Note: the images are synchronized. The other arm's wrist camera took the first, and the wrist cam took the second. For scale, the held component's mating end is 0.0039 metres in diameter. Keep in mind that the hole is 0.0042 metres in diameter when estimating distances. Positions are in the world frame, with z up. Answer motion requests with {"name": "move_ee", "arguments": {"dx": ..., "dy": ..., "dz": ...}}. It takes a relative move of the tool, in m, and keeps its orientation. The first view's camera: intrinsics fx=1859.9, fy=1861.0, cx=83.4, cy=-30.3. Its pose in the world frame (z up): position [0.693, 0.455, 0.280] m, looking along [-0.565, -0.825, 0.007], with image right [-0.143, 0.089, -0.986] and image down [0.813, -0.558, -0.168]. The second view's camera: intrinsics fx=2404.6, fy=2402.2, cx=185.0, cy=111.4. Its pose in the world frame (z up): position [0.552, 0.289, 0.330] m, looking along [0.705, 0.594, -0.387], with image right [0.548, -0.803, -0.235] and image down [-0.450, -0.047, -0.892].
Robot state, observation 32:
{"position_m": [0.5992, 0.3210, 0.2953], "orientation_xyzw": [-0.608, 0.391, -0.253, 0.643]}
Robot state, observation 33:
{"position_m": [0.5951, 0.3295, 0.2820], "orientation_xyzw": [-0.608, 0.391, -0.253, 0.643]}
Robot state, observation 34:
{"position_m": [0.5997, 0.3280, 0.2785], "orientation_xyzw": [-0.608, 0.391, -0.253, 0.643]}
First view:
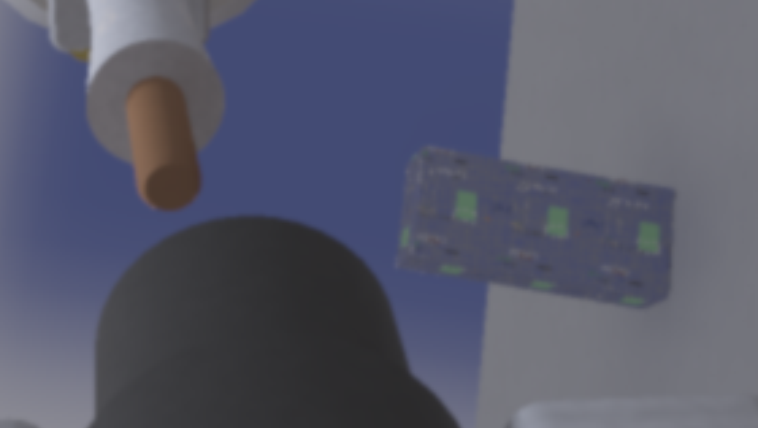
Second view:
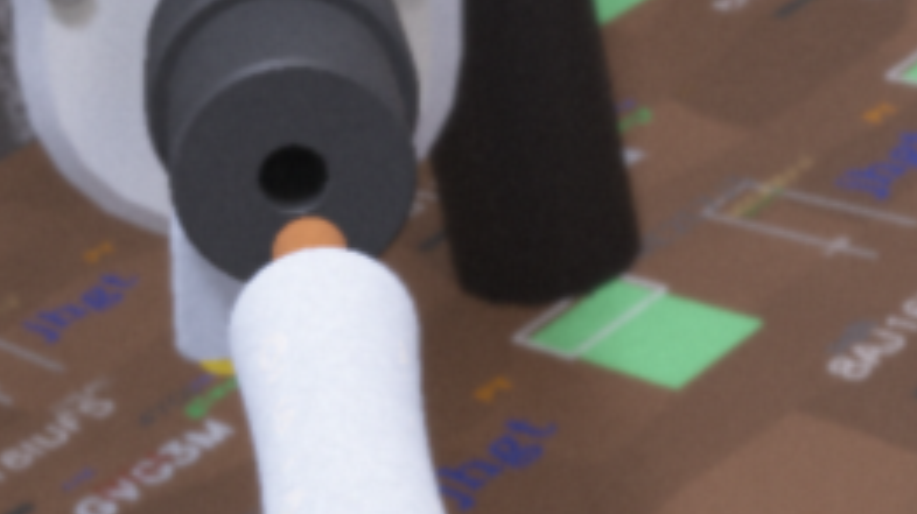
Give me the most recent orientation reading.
[-0.608, 0.391, -0.253, 0.643]

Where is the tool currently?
[0.5997, 0.3280, 0.2785]

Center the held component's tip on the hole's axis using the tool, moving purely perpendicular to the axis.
{"name": "move_ee", "arguments": {"dx": -0.0004, "dy": 0.0003, "dz": -0.0029}}

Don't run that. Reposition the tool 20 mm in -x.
{"name": "move_ee", "arguments": {"dx": -0.0200, "dy": 0.0000, "dz": 0.0000}}
